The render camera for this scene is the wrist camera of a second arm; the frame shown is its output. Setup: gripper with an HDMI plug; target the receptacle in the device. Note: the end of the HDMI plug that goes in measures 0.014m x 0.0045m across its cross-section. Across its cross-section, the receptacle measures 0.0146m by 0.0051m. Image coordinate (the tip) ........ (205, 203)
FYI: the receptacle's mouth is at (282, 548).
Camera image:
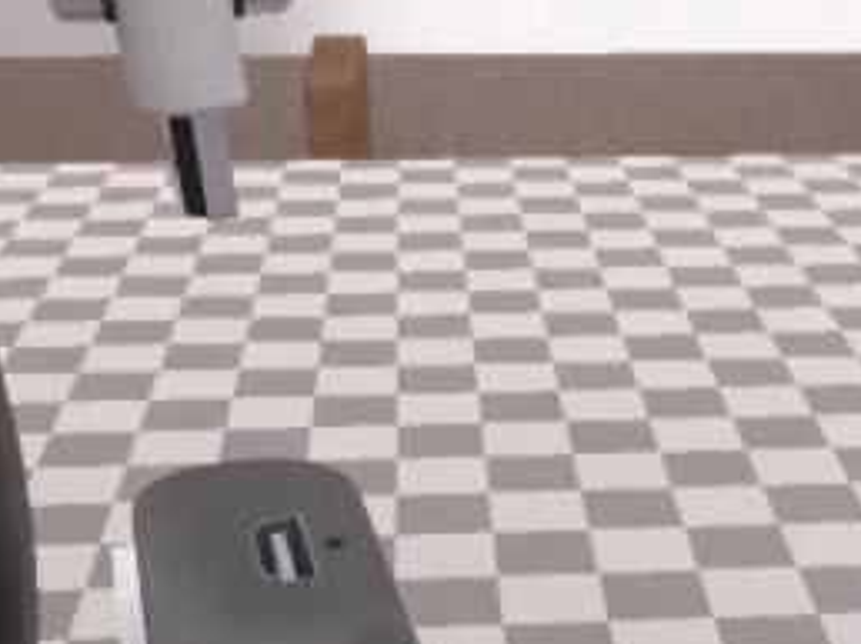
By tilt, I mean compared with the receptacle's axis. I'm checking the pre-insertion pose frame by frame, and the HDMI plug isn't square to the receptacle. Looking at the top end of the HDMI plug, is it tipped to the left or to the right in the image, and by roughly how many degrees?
To the left, about 4°
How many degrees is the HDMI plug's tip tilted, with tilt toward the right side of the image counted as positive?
4°
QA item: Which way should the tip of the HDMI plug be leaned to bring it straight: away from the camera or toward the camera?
The tip should be leaned 3° away from the camera.
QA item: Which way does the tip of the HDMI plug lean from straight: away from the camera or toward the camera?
The tip leans 3° toward the camera.
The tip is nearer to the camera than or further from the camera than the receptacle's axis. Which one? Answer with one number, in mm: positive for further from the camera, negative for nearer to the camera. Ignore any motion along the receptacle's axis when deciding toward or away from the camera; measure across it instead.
-1
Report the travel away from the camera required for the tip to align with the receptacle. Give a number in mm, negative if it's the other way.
+1
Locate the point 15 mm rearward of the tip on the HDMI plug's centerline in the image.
(173, 24)
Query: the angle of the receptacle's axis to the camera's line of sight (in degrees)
64 deg
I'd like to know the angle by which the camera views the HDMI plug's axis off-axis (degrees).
78 deg
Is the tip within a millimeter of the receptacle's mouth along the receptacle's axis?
No
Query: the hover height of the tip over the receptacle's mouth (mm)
35 mm
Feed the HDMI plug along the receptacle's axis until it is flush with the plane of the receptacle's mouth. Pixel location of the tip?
(245, 554)
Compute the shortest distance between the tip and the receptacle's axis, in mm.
4 mm
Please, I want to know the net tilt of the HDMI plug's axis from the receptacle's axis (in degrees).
5 deg
